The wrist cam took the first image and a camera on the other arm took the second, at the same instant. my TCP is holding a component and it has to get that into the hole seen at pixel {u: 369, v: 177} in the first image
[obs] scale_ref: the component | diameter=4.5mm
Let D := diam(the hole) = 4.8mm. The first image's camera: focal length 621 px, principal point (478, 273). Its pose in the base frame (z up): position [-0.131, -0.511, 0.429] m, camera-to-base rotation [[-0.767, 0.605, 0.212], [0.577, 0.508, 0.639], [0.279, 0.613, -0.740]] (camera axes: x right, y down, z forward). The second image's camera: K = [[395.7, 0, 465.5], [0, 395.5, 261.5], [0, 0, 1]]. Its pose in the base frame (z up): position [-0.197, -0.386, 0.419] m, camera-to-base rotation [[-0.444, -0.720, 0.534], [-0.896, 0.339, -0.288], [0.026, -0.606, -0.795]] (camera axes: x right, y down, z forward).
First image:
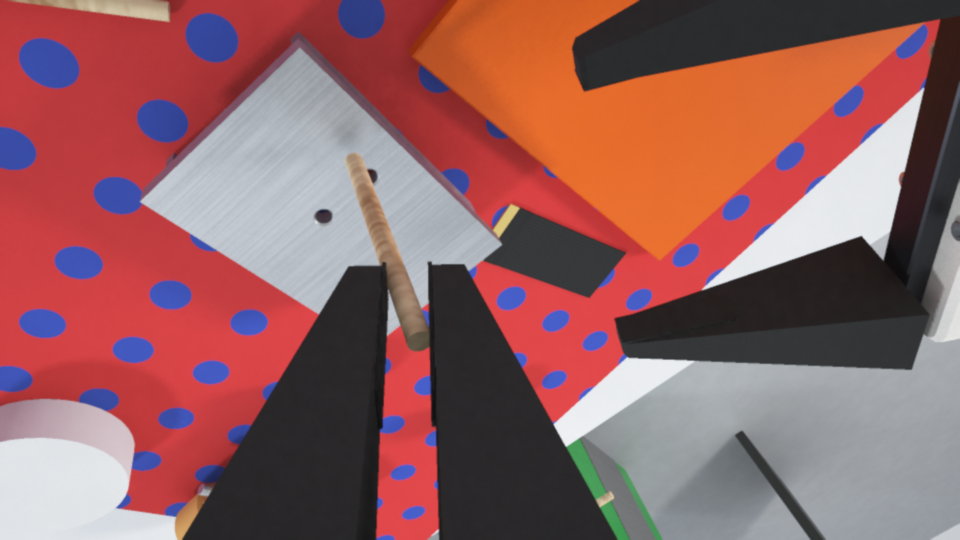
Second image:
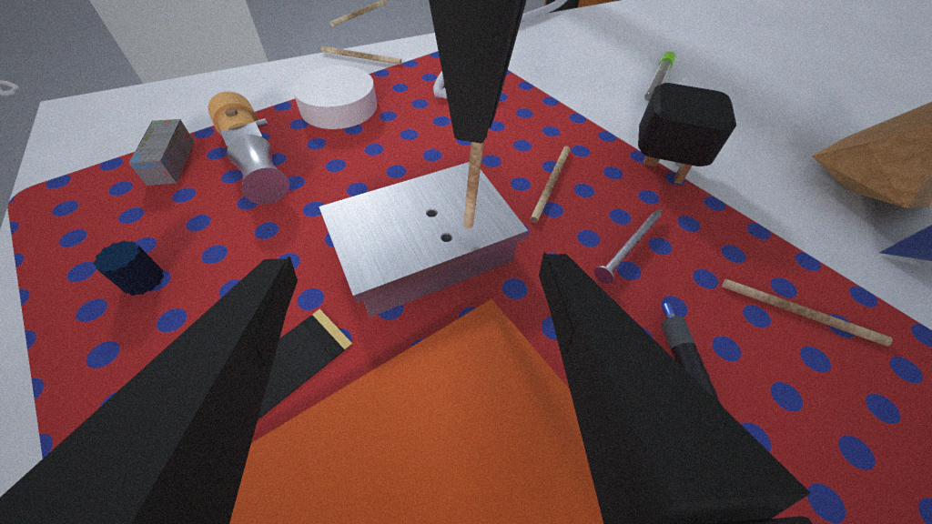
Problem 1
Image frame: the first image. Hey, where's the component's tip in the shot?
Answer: (353, 160)

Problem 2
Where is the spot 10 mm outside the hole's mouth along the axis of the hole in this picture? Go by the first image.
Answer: (375, 197)

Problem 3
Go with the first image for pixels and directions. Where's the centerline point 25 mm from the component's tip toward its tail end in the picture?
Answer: (371, 209)

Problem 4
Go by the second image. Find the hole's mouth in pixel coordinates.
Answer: (446, 237)

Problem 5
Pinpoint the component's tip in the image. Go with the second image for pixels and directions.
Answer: (468, 225)

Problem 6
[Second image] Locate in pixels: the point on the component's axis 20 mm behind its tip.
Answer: (471, 193)

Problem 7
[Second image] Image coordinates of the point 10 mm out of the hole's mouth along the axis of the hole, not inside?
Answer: (446, 222)

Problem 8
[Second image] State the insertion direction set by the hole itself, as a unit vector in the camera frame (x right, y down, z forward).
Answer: [-0.03, 0.61, 0.80]

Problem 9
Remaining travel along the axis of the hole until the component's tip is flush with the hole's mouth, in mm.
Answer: 6.2 mm

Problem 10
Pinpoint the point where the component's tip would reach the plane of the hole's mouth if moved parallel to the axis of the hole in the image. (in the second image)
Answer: (467, 234)

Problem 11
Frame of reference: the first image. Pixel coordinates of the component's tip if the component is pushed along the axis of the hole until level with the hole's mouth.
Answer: (350, 149)

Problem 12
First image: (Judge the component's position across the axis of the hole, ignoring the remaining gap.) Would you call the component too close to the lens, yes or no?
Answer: Yes

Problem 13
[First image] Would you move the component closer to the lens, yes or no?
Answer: No

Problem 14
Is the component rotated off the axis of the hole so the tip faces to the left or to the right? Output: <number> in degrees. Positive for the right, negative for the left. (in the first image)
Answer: -2

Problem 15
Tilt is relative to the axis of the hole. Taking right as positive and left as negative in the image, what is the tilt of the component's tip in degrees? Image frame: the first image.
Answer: -2°

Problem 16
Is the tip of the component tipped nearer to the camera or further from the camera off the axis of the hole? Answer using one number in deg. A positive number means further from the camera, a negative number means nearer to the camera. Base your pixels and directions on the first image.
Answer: +2

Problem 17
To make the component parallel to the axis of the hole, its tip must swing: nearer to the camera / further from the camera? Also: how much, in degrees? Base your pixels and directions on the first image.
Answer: 2 degrees nearer
